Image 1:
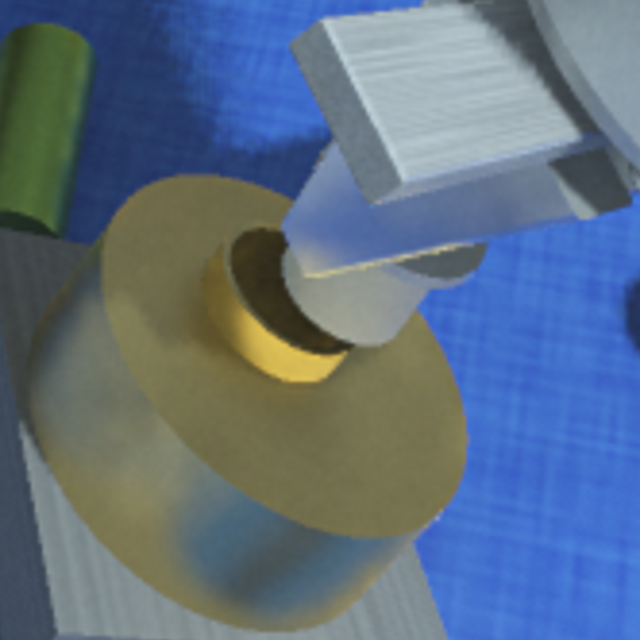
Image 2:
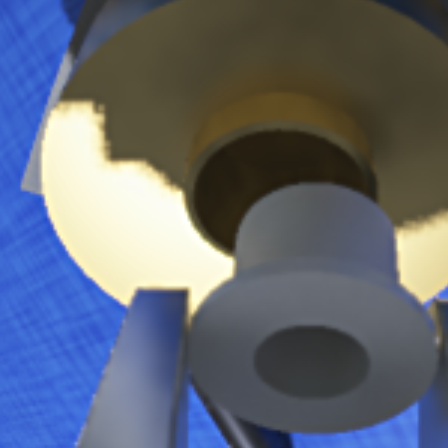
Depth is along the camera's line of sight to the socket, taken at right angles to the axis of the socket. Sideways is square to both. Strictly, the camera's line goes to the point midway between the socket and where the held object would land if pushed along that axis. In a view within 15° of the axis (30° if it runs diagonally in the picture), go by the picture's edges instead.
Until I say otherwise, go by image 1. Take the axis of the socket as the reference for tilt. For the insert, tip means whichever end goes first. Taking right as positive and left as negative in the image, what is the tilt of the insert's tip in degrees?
4°
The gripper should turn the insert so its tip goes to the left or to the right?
So the tip goes to the left.
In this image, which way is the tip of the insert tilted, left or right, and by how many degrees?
Right, 4 degrees
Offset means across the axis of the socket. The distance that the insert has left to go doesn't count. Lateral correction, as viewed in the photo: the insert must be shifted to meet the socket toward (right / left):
Left
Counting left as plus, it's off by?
-6 mm
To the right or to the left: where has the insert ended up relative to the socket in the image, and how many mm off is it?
To the right, 6 mm
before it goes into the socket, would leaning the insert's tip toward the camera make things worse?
no
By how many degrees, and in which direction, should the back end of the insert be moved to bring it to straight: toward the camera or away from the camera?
3°, away from the camera
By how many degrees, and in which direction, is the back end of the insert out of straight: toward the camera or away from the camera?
3°, toward the camera
